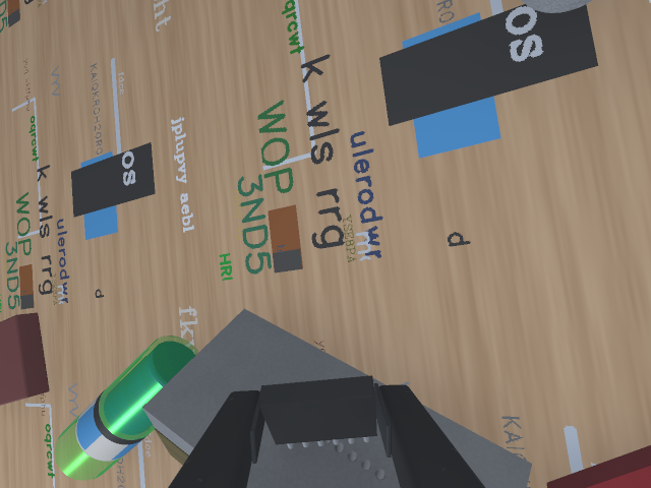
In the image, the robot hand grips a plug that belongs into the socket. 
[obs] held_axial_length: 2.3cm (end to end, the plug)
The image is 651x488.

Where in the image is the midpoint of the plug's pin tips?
(328, 442)

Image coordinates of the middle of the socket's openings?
(345, 451)

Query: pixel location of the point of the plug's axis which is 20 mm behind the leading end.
(318, 398)

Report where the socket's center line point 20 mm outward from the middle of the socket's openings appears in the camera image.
(348, 408)

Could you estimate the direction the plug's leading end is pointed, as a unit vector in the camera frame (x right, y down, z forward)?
[0.11, 0.75, 0.65]

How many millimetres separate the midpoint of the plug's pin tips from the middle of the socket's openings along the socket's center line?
1 mm

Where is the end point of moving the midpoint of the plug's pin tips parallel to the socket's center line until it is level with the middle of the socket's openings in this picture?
(328, 444)

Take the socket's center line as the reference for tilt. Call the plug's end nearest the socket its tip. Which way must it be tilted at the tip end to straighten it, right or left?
left

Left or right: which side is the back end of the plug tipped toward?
Left

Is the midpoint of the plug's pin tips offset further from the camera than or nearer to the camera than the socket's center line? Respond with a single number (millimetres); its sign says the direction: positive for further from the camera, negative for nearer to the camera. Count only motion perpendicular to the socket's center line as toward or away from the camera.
1

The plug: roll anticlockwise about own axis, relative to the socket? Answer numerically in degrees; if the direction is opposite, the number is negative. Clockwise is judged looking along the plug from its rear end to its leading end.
35

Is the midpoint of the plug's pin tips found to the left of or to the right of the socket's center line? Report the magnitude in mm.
Left, 4 mm

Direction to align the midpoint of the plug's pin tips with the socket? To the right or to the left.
Right
